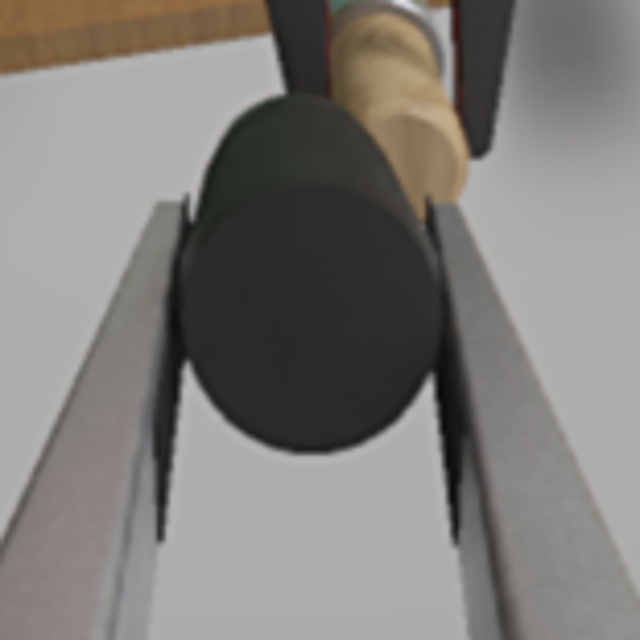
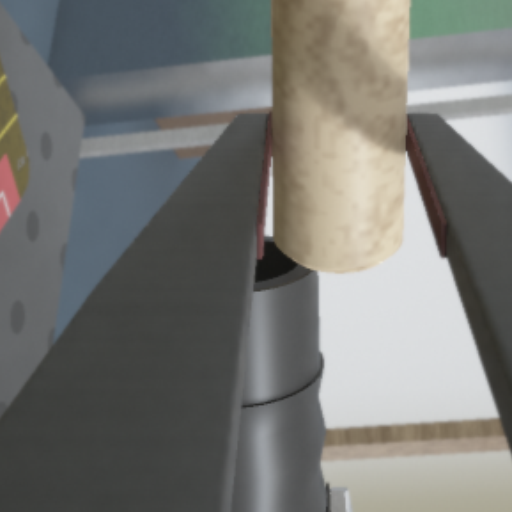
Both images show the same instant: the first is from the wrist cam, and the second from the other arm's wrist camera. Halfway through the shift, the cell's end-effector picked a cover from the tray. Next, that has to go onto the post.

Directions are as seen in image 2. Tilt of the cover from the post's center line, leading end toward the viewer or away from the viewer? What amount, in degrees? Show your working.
Leading end at (234, 260)
30 mm back along its center line: (238, 435)
If it were straight, that would be at (237, 415)
The difference has a component of 23.0 px toward the viewer
At about 4.09 px/mm, that's 23.0 / 4.09 = 5.6 mm
Its rear end leans asin(5.6 / 30) = 11° that way, so its leading end points away from the viewer
Answer: 11° away
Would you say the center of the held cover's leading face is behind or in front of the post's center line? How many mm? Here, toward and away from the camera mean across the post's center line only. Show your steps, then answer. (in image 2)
Image 2: leading end at (234, 260), post at (337, 244)
Image 1: leading end at (296, 183), post at (403, 168)
Let g be the gap along the axis, d the offset away from image 2's camera, and s the offset to the right in image 2
s ≈ -17.4 mm
In image 2 it looks 2.9 mm out along the axis: 0.87 g - 0.48 d - 0.03 s = 2.9
In image 1 it looks -1.4 mm out along the axis: 0.37 g + 0.91 d + 0.2 s = -1.4
Solving: g = 3.3 mm, d = 1.0 mm
Answer: 1.0 mm behind
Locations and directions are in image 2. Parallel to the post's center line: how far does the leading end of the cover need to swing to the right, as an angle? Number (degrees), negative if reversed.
1
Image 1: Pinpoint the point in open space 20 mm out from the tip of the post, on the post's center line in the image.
(415, 220)
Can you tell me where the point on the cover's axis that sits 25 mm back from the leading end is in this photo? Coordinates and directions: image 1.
(300, 219)
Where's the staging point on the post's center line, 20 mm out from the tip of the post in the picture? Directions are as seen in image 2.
(336, 350)
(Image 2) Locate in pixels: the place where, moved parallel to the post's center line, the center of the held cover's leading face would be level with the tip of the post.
(234, 242)
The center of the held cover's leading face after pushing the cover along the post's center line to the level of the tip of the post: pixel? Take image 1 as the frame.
(296, 175)
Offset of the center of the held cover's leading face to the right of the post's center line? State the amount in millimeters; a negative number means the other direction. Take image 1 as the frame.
-17.4
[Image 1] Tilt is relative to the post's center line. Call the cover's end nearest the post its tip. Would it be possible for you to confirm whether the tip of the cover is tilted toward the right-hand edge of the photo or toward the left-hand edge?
It is tilted toward the left-hand edge.
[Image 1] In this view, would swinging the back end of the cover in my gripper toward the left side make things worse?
No
